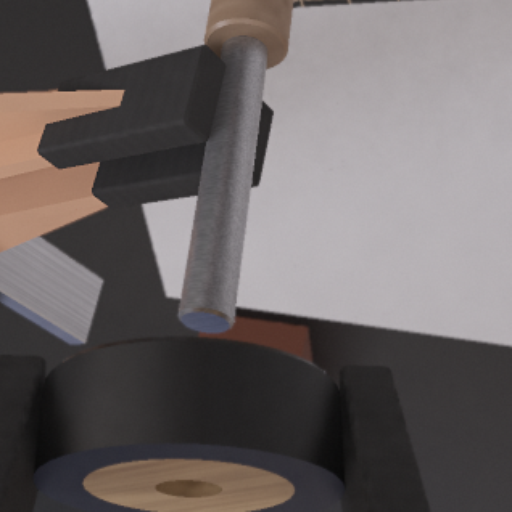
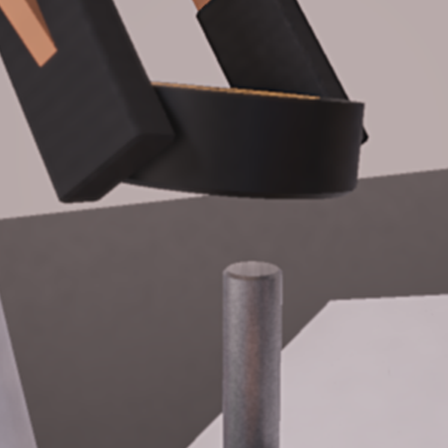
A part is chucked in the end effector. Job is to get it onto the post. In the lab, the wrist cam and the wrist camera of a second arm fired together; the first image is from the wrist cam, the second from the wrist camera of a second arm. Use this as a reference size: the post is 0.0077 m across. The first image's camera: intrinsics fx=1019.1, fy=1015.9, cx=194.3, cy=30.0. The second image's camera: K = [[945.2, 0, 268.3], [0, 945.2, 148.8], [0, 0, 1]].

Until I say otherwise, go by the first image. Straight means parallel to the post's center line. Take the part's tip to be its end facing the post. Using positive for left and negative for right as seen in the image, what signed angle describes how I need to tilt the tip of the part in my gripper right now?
-7°
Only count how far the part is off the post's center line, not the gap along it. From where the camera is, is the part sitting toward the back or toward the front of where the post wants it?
front
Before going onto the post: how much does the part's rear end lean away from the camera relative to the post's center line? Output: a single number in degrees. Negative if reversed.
1
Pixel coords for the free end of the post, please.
(205, 322)
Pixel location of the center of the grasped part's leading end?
(191, 388)
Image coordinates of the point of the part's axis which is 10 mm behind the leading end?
(189, 472)
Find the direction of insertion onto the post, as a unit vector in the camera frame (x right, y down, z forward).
[0.14, -0.77, 0.62]
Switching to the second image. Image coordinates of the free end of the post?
(252, 268)
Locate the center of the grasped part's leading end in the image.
(217, 178)
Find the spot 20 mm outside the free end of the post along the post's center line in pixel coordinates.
(253, 116)
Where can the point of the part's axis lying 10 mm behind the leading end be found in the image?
(224, 103)
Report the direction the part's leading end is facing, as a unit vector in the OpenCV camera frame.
[-0.09, 0.99, 0.08]
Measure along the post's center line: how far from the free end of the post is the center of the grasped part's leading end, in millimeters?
11 mm
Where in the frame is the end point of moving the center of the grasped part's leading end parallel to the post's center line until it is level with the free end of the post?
(217, 261)
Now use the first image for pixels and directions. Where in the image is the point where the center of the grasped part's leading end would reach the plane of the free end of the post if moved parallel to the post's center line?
(204, 304)
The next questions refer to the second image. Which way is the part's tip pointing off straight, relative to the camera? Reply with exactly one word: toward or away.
toward
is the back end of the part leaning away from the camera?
yes
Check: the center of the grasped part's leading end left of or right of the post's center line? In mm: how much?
5 mm left
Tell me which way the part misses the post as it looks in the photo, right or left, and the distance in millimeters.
Left, 5 millimeters
